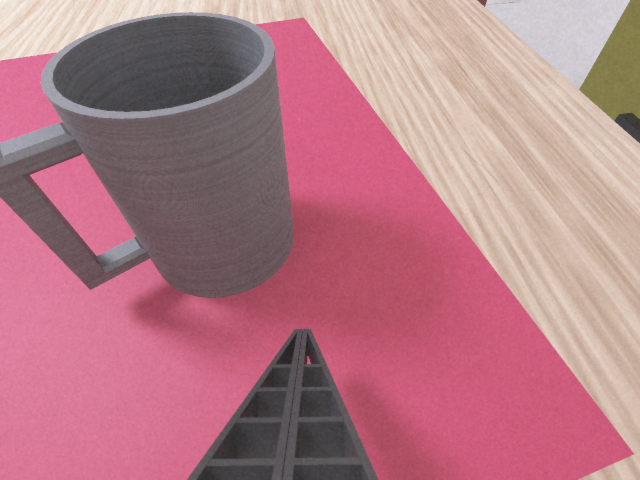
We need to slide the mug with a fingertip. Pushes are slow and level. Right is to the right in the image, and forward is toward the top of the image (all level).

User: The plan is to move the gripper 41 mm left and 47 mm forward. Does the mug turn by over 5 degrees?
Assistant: No.

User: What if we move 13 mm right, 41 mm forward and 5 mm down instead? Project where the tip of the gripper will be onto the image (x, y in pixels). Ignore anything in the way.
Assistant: (333, 260)

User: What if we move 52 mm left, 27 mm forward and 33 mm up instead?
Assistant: (157, 234)

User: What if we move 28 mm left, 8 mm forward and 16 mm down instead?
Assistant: (242, 339)
